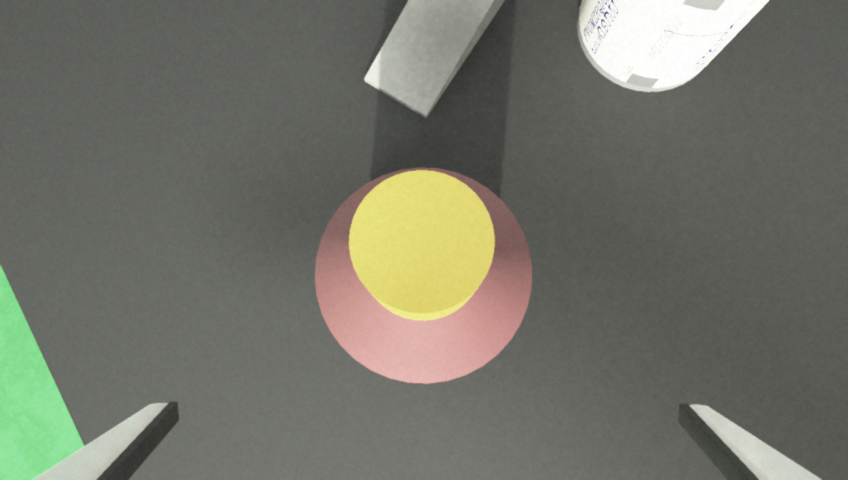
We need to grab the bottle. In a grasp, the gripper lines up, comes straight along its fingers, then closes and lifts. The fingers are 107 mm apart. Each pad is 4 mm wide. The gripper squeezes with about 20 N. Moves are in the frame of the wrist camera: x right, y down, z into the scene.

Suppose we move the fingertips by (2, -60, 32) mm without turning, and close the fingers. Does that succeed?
No.

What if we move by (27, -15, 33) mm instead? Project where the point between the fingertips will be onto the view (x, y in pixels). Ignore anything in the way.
(530, 322)

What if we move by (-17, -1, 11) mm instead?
(353, 393)

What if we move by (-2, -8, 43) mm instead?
(420, 342)

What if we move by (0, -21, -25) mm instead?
(428, 331)

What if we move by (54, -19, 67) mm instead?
(594, 295)

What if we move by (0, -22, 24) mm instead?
(427, 296)

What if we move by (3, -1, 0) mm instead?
(442, 406)

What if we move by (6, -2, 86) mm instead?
(443, 338)
